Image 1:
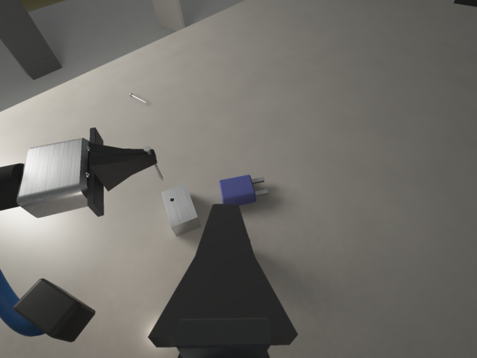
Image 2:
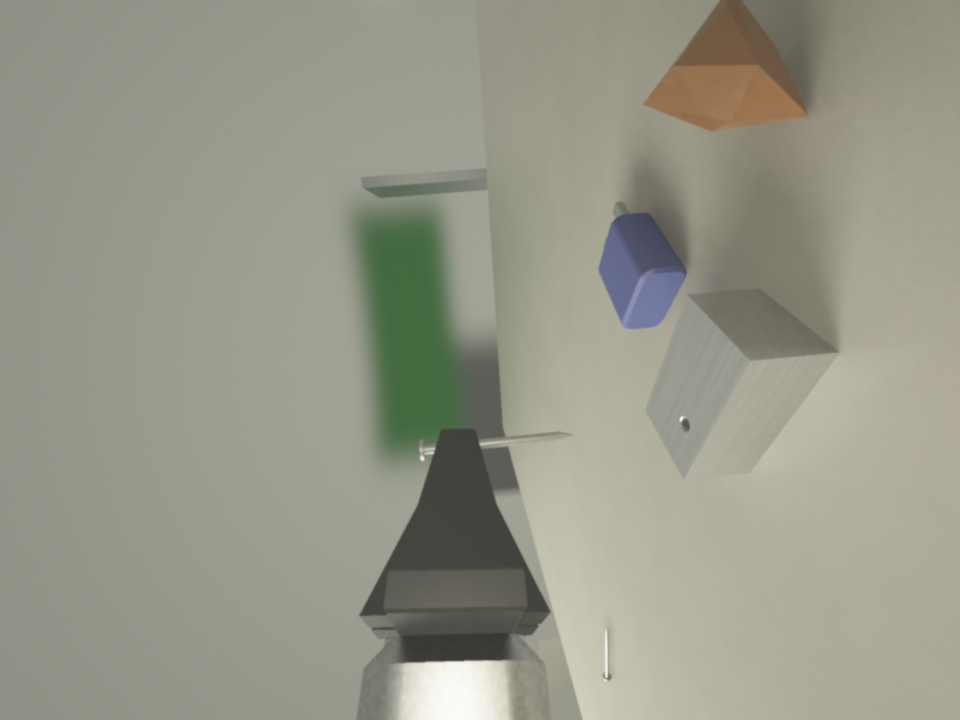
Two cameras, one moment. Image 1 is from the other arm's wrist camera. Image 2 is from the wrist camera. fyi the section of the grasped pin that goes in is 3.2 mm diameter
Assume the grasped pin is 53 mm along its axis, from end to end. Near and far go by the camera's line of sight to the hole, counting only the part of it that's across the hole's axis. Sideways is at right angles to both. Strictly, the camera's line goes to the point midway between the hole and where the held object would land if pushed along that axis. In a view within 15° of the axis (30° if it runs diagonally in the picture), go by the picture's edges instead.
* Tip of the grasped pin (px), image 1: (162, 180)
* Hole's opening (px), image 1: (172, 199)
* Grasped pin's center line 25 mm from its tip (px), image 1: (156, 166)
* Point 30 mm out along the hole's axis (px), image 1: (165, 185)
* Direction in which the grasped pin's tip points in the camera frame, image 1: [0.07, 0.63, 0.78]
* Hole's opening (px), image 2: (684, 424)
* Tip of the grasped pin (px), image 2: (572, 434)
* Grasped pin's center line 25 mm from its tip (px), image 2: (501, 442)
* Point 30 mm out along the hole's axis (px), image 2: (601, 433)
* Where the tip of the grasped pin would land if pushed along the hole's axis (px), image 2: (685, 423)
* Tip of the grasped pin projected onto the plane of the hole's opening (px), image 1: (172, 200)

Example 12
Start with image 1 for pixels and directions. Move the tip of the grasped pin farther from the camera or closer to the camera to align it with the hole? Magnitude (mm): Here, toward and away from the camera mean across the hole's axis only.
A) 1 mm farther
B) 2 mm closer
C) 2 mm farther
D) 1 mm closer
A

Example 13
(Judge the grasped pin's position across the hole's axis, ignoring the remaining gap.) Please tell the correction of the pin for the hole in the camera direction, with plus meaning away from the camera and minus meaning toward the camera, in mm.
+1 mm
